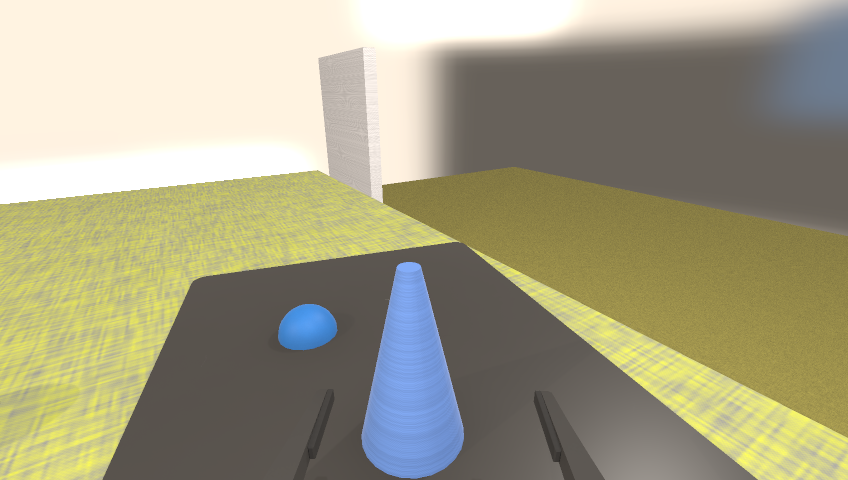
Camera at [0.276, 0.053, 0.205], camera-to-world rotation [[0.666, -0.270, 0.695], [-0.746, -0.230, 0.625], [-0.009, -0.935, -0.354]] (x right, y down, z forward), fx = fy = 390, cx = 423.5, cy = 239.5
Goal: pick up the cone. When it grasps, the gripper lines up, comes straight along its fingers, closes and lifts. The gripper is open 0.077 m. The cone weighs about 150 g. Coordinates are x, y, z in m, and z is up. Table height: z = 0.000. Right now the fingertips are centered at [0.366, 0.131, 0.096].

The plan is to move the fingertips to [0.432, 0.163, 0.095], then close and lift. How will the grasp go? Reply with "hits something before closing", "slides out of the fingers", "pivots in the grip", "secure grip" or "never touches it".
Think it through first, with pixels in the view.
Open fingertips: [397, 304] and [536, 305]
Their height above the table: 0.095 m
Way in: a finger hits the cone at [394, 314].
Answer: hits something before closing

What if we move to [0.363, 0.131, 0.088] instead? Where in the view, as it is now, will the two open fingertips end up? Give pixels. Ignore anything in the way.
[328, 415] and [527, 417]

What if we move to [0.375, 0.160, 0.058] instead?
[320, 417] and [479, 419]
